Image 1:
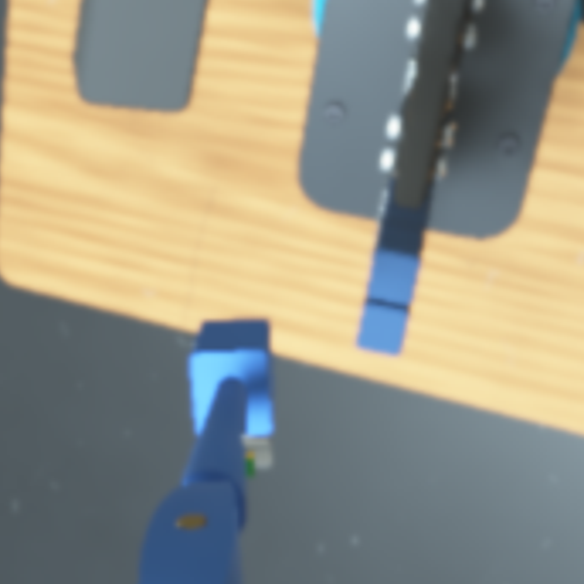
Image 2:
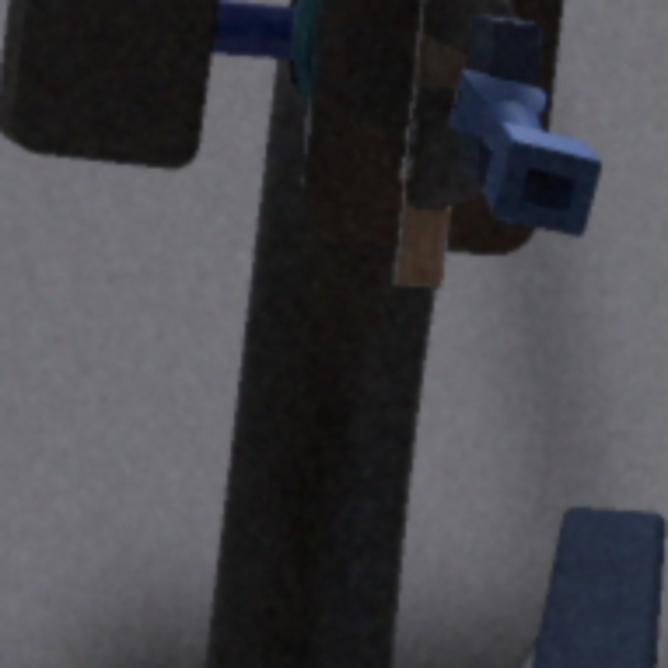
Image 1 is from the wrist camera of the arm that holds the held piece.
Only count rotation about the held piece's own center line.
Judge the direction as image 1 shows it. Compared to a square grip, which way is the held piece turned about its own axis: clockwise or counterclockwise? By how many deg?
7.9° counterclockwise
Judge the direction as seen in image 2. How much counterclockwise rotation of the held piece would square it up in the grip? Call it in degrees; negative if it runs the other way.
7.9
